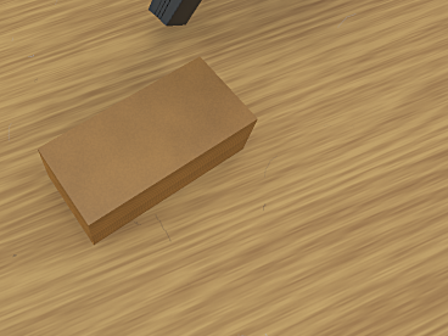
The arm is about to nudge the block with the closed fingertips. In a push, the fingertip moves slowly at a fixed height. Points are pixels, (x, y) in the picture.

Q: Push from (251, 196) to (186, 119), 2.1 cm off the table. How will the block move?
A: It slides, and turns counterclockwise by about 30° (seen from above).
